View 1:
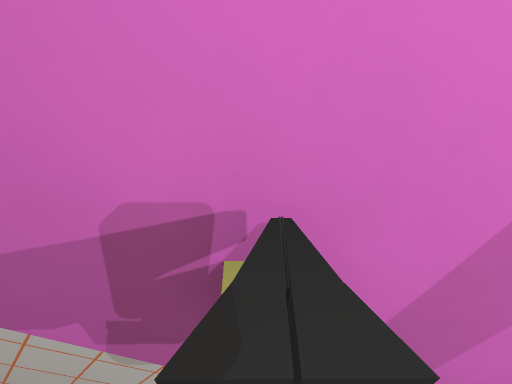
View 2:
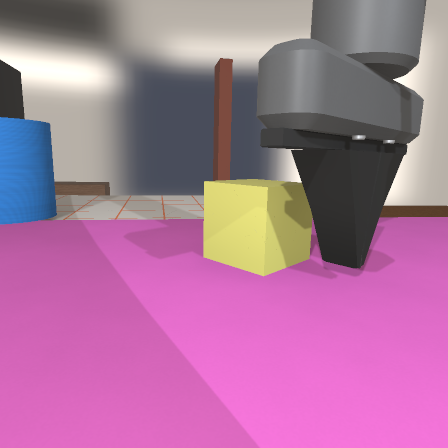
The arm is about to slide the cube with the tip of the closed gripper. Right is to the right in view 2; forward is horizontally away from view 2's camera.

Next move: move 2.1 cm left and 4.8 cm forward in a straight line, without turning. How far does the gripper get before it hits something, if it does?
About 2.2 cm
